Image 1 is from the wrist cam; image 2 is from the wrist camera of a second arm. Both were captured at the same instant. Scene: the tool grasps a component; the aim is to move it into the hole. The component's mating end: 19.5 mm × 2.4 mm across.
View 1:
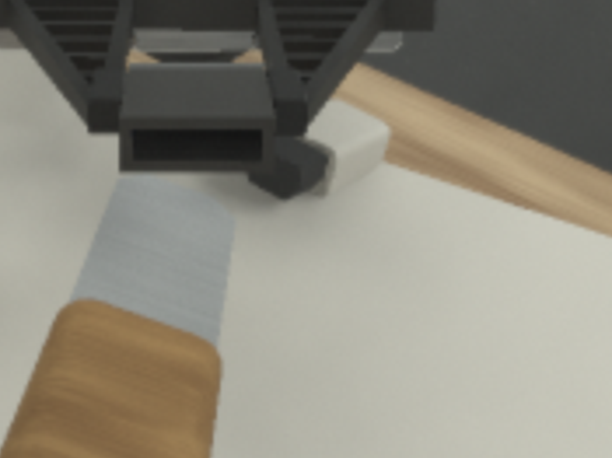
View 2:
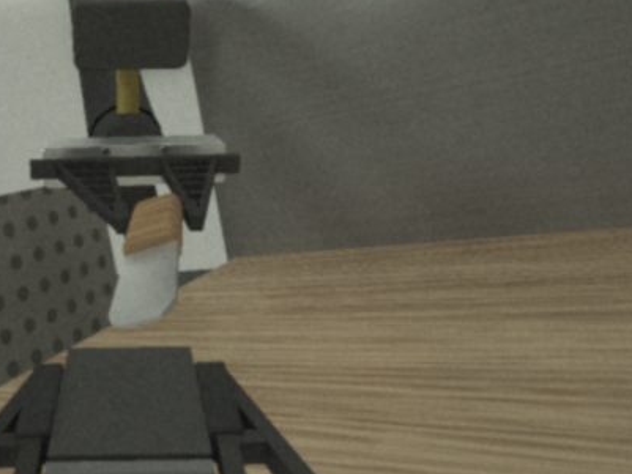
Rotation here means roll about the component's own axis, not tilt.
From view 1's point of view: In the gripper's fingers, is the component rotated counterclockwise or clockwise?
Clockwise
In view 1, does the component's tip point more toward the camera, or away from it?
Away
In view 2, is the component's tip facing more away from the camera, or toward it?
Toward
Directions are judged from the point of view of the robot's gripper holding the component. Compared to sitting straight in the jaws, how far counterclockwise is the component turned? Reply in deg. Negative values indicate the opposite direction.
-18
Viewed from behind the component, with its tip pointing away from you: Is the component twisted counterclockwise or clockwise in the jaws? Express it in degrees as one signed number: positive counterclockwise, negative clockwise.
-18
